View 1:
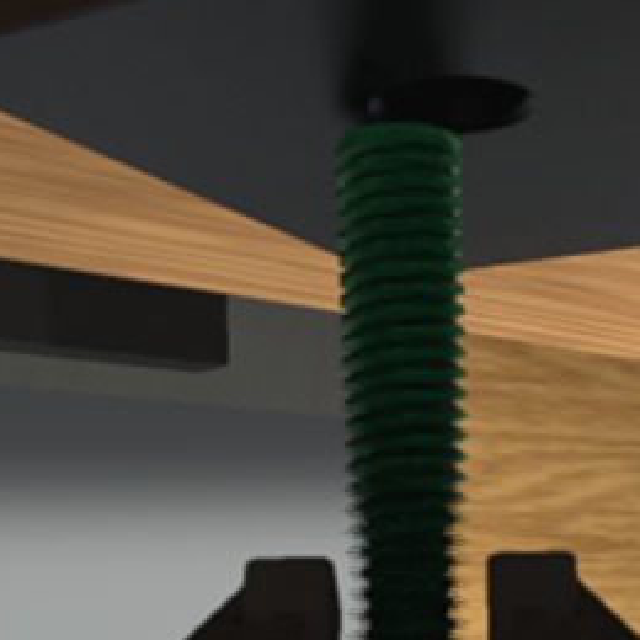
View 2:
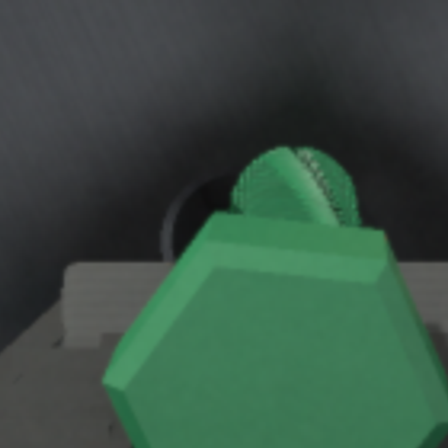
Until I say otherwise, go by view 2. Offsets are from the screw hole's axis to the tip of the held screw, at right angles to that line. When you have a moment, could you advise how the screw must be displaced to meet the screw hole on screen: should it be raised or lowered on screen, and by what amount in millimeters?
Lowered, 4 mm
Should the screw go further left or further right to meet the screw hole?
left
